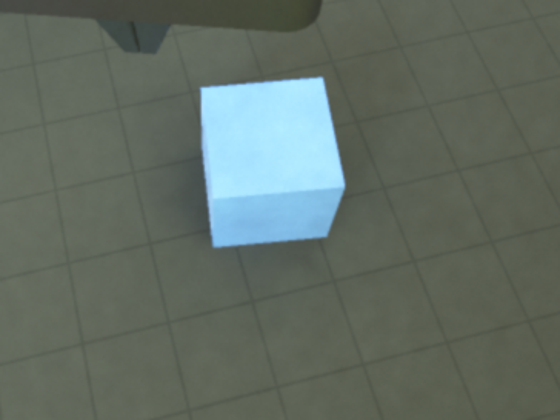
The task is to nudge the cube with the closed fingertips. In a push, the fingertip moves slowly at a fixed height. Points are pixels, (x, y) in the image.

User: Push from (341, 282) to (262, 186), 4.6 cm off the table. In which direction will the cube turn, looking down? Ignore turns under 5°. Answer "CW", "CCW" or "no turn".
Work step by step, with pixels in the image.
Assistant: In the image, it goes mostly up.
The center of mass is at (266, 165). Projected to the push's height, it's at (268, 150).
The push's line passes left of the center of mass.
Pushing up, left of the center of mass, turns it clockwise.
Answer: CW
